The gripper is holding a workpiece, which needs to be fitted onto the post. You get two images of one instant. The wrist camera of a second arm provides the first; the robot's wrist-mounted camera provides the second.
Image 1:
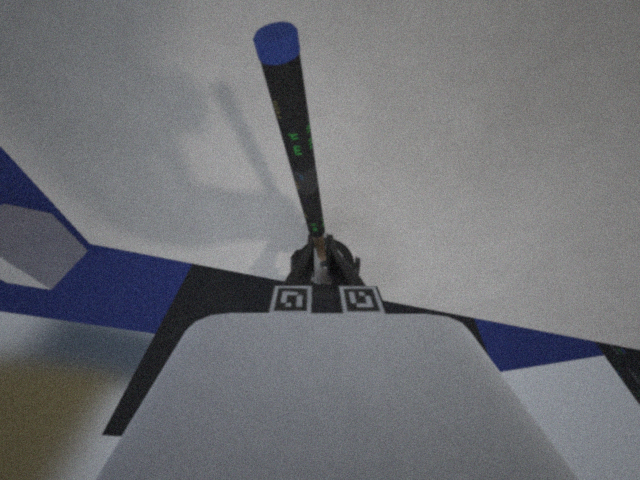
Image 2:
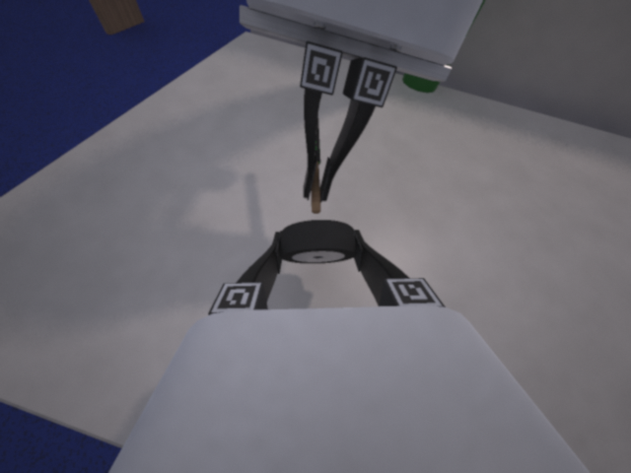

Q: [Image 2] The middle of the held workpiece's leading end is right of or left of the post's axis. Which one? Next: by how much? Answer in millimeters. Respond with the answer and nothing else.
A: right, 0.1 mm
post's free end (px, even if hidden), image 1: [322, 257]
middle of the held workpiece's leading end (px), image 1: [324, 263]
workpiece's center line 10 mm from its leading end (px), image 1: [324, 267]
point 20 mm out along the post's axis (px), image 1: [324, 265]
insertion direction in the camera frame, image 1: [-0.12, -0.43, -0.89]
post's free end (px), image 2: [316, 212]
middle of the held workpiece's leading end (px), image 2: [317, 232]
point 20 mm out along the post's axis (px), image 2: [317, 239]
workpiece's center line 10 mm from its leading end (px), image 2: [317, 246]
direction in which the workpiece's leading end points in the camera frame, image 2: [-0.03, -0.96, 0.27]
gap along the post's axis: 15.2 mm
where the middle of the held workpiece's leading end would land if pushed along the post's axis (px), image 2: [316, 212]
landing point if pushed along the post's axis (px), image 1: [322, 257]
